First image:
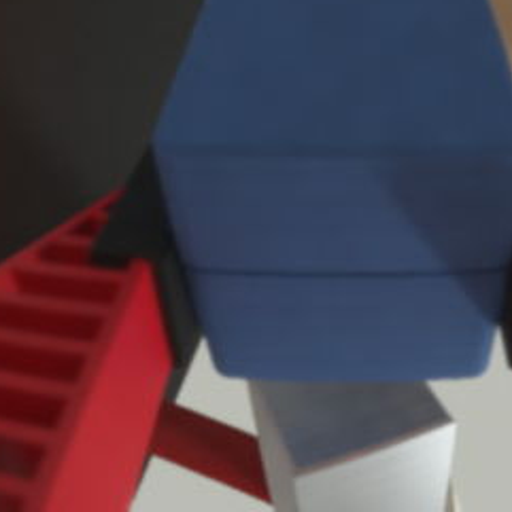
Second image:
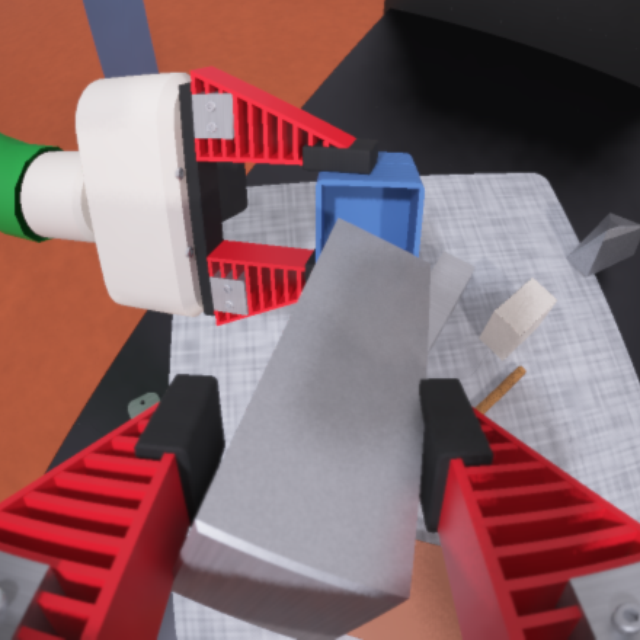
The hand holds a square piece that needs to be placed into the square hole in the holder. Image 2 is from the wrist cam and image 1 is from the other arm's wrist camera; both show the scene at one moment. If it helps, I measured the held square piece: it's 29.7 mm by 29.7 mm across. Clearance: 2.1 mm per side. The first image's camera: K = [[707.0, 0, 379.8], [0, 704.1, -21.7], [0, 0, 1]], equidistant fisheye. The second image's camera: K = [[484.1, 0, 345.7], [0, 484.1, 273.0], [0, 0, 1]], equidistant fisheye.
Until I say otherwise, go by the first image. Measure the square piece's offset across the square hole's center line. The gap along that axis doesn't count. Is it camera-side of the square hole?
Yes.

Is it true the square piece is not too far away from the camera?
Yes

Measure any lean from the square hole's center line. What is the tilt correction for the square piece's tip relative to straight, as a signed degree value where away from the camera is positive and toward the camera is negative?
-8°

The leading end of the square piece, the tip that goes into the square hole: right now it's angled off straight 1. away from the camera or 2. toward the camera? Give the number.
1

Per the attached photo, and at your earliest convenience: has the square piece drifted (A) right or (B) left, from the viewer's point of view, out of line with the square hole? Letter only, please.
B

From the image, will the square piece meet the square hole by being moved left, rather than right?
No
